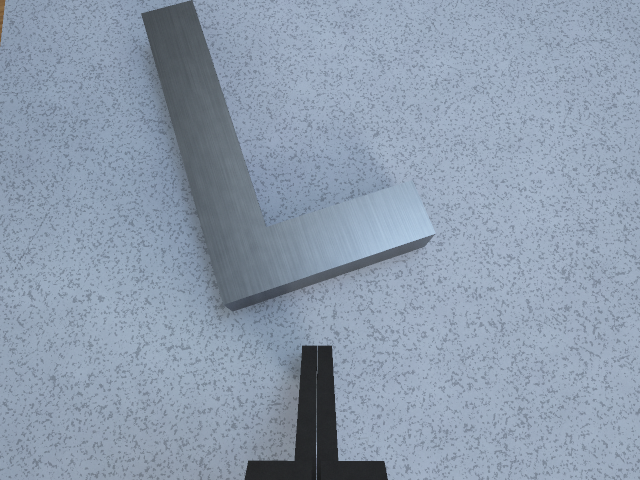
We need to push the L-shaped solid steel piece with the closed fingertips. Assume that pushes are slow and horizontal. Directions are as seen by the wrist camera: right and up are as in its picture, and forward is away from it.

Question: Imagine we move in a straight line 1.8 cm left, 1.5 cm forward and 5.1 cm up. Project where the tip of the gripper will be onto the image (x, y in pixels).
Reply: [273, 239]

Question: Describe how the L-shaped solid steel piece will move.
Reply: It slides along with almost no turn.
